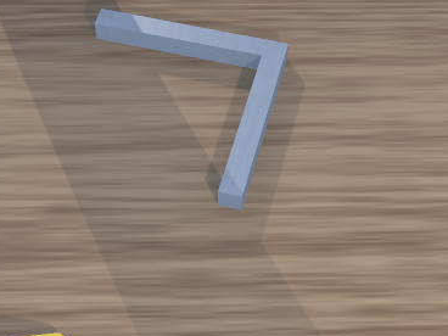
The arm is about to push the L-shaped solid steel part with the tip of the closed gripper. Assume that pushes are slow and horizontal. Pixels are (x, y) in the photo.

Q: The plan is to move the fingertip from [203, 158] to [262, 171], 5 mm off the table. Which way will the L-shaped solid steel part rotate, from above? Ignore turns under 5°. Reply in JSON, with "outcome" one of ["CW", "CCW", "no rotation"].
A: {"outcome": "CCW"}
